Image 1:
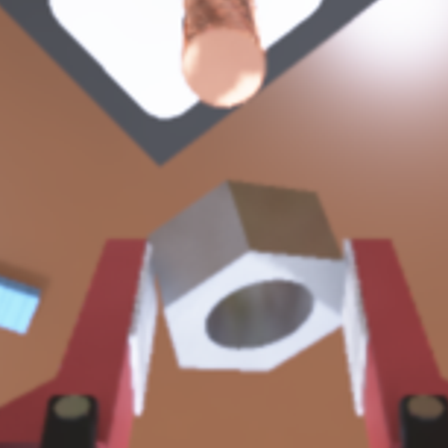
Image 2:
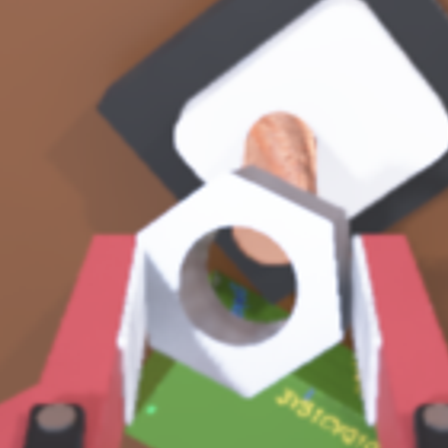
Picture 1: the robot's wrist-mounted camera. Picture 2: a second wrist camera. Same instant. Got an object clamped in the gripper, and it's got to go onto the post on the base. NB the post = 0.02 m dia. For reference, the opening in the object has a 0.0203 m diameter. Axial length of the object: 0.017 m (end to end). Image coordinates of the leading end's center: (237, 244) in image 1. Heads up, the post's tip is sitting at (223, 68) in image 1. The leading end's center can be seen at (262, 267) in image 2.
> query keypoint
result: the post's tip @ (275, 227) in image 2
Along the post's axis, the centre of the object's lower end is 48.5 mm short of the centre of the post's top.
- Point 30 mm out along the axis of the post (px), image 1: (227, 128)
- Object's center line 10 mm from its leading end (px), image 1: (250, 285)
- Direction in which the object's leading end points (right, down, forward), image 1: [-0.25, -0.70, 0.67]
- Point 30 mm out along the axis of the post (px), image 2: (271, 292)
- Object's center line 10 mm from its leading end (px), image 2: (248, 277)
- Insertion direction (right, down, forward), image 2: [0.05, -0.37, 0.93]
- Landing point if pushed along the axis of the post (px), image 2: (270, 165)
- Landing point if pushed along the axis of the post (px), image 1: (229, 128)
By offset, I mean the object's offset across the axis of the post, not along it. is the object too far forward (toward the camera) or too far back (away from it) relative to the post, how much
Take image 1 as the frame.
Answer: too far back, 15.2 mm
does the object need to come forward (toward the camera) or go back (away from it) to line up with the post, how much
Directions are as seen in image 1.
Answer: forward, 15.2 mm
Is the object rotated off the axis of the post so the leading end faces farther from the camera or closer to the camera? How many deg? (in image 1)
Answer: 17 degrees closer
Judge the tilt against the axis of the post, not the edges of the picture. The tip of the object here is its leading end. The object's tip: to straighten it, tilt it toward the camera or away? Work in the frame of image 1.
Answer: Away, by 17°.
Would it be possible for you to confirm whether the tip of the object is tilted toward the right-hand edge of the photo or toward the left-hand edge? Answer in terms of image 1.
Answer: It is tilted toward the left-hand edge.
